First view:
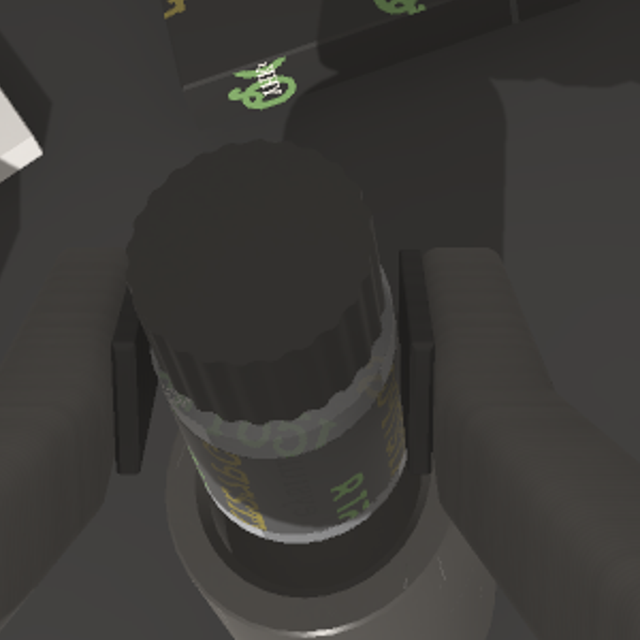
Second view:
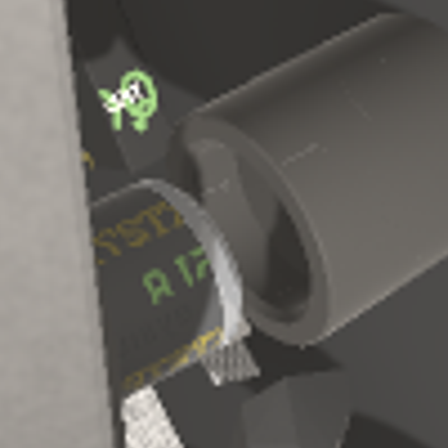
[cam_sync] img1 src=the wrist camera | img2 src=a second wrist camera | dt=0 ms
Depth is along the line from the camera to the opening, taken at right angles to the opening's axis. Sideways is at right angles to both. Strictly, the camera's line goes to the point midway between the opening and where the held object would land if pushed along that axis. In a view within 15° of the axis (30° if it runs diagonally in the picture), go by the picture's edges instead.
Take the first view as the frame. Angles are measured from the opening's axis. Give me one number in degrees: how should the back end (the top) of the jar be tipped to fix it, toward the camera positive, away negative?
-2°

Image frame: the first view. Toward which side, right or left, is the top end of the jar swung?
right

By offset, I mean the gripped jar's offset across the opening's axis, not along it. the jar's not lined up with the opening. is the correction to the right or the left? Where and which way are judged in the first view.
to the left

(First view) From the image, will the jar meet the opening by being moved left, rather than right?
Yes

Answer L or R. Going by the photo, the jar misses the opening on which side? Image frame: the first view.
R
